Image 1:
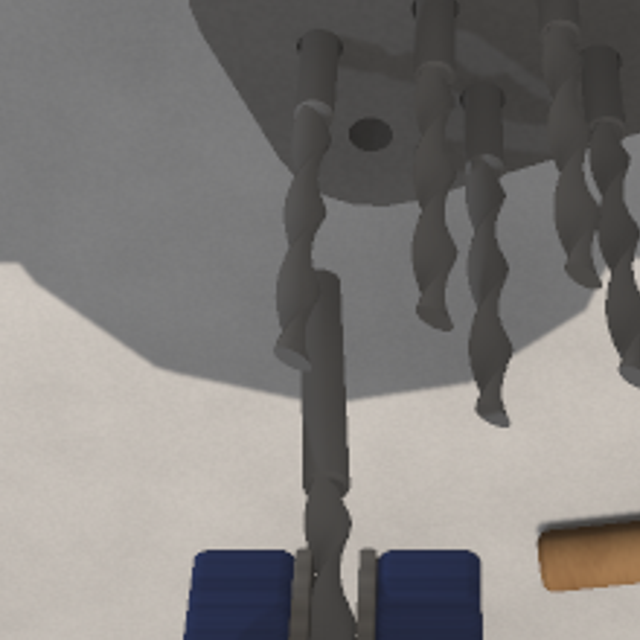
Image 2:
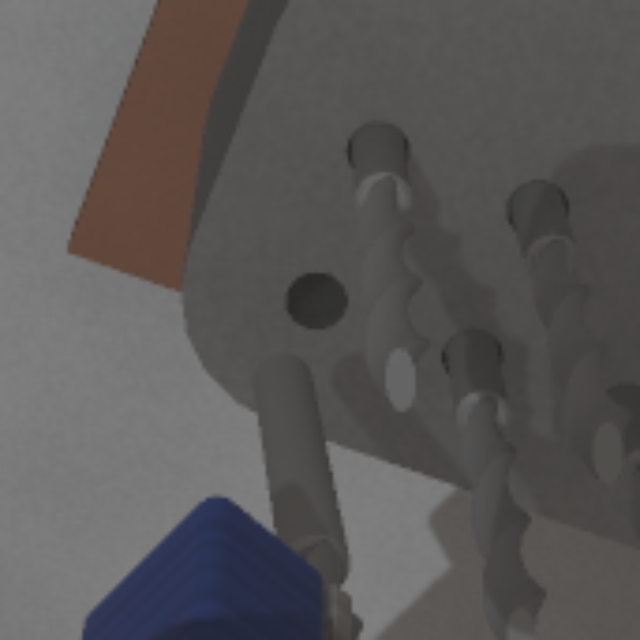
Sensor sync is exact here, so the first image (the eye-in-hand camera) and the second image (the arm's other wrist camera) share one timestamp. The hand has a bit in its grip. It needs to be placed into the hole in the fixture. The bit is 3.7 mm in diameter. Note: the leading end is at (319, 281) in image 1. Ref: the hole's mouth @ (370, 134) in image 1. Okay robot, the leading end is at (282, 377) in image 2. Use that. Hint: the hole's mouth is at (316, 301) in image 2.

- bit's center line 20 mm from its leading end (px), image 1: (325, 455)
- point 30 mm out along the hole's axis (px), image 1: (359, 366)
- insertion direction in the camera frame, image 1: [0.03, -0.57, 0.82]
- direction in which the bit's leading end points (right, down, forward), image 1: [-0.05, -0.53, 0.84]
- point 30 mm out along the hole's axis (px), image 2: (318, 491)
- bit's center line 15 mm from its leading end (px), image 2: (302, 492)
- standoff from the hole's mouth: 21 mm
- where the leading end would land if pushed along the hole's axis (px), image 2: (285, 257)
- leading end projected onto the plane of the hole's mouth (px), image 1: (331, 128)
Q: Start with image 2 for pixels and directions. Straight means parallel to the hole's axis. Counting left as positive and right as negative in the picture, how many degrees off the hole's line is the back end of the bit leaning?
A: -5.0°
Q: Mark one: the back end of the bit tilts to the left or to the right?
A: right
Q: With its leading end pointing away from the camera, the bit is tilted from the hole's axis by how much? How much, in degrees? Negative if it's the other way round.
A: -1.4
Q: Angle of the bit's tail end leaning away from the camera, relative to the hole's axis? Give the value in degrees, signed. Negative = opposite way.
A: 1.4
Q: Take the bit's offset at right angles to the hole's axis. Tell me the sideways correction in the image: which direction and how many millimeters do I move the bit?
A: Right, 2 mm
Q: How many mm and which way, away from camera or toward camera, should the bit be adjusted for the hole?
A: 3 mm away from the camera.
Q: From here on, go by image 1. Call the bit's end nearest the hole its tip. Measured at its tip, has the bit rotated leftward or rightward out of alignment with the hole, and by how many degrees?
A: Leftward, 4.4°
